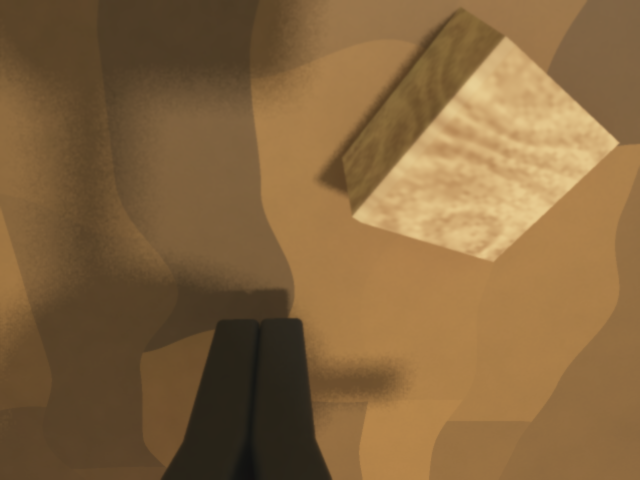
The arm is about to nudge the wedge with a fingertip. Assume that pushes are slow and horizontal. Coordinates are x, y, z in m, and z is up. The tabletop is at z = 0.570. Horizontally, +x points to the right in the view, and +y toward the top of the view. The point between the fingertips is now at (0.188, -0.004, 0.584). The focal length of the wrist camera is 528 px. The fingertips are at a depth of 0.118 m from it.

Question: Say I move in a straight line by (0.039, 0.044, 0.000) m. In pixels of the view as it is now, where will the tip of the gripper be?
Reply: (463, 175)

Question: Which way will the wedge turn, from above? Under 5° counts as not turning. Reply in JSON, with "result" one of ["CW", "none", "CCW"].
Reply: {"result": "none"}

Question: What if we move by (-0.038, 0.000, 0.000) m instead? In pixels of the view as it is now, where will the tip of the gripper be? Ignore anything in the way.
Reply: (91, 361)
